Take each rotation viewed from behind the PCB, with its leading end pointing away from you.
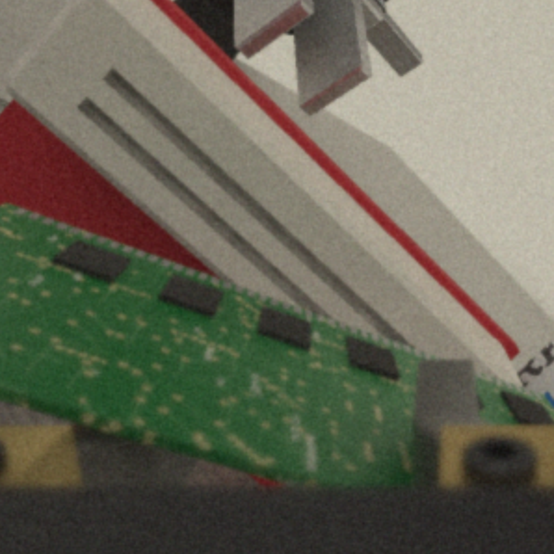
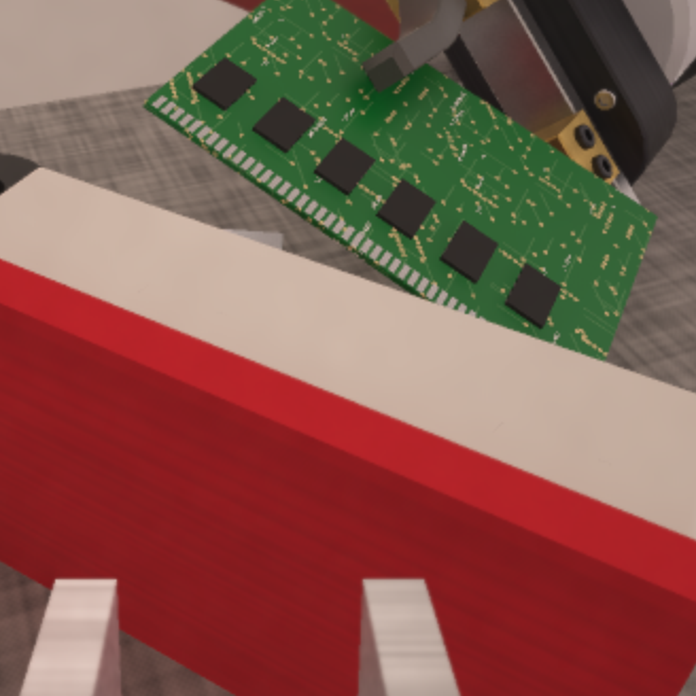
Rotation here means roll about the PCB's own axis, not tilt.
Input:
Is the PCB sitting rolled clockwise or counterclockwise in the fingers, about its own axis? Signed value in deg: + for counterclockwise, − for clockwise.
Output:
-23.5
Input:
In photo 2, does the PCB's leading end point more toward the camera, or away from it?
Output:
toward
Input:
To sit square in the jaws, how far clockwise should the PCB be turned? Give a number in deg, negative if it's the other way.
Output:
-23.5
